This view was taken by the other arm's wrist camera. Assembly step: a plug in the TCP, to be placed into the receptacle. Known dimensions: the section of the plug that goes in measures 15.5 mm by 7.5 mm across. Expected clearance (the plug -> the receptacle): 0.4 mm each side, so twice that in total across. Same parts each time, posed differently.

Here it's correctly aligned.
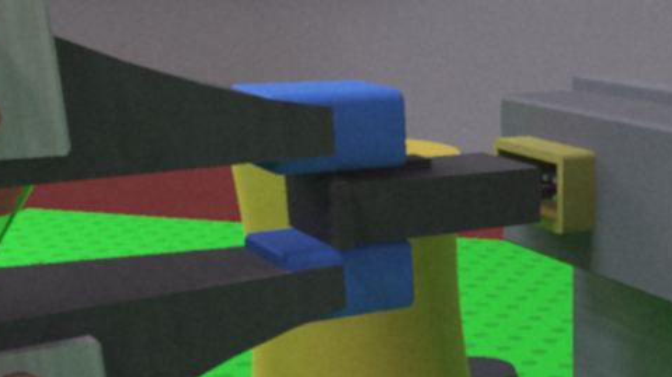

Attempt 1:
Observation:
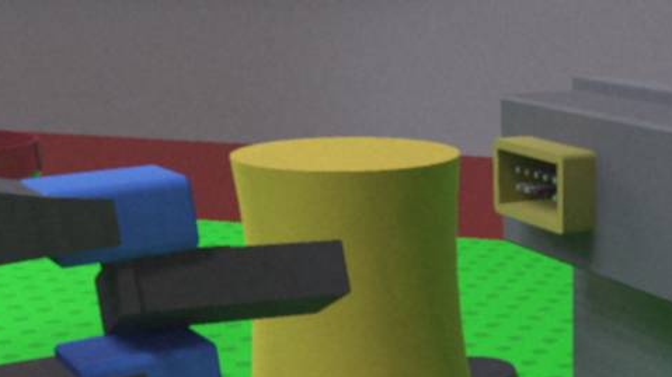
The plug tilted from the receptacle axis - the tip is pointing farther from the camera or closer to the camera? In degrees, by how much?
2° closer

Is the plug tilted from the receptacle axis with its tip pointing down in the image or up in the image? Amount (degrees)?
3° down

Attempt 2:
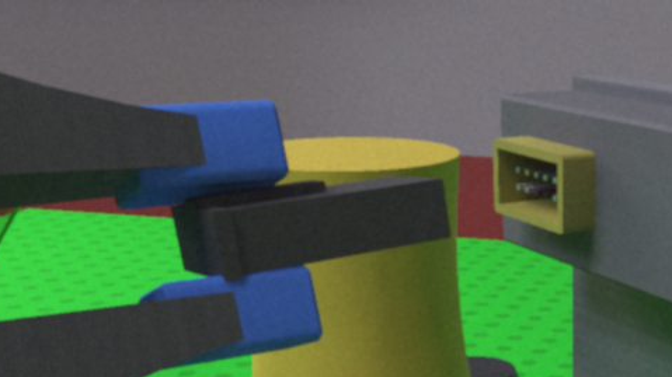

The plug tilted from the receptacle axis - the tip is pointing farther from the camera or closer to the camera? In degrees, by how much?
0°

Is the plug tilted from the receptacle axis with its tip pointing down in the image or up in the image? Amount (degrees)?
3° up

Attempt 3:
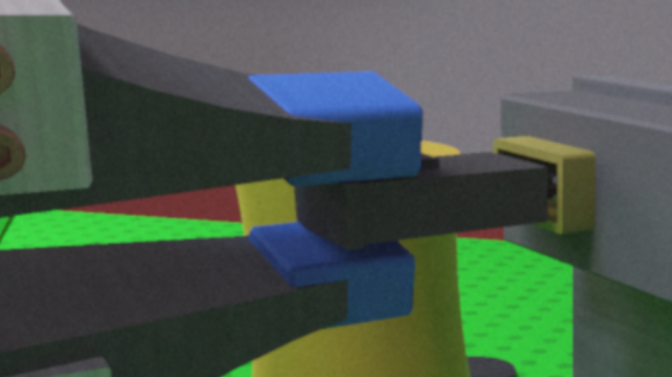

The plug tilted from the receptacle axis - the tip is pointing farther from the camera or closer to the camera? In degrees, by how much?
0°

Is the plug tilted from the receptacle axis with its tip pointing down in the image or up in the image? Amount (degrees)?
0°

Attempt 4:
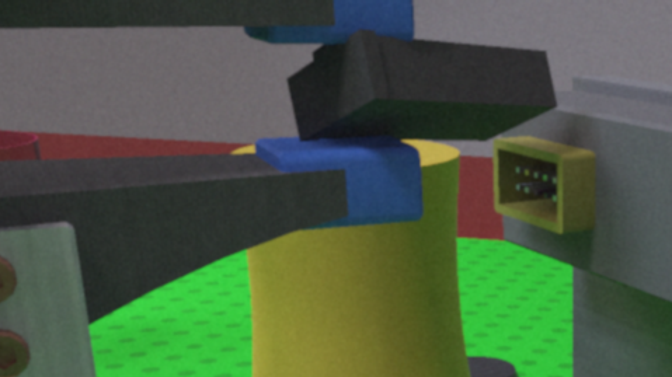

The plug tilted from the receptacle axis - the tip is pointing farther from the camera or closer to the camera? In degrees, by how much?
11° farther

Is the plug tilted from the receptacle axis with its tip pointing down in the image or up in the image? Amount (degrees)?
4° down

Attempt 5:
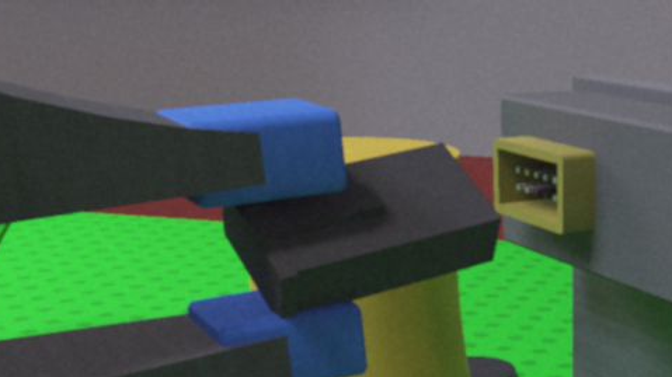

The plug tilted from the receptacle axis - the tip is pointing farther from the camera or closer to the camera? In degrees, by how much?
2° closer

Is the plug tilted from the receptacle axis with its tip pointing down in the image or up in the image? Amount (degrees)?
7° up

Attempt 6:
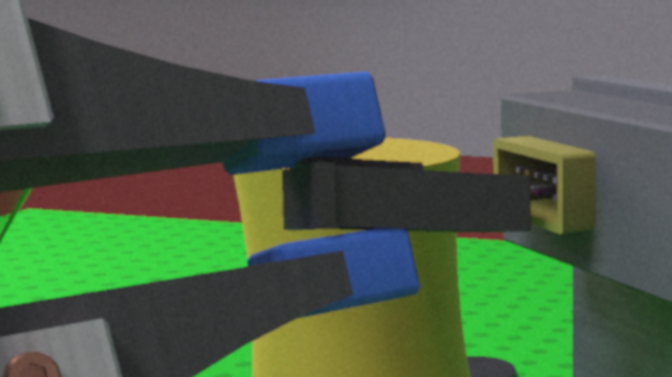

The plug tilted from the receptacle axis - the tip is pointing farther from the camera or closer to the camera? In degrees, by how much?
4° closer

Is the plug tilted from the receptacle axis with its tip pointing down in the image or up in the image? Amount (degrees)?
8° down

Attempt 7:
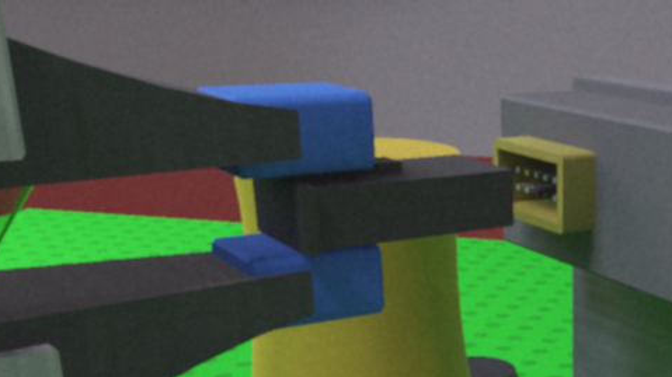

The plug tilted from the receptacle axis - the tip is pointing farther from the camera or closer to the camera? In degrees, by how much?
0°

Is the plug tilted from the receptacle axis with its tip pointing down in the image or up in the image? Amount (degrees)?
0°
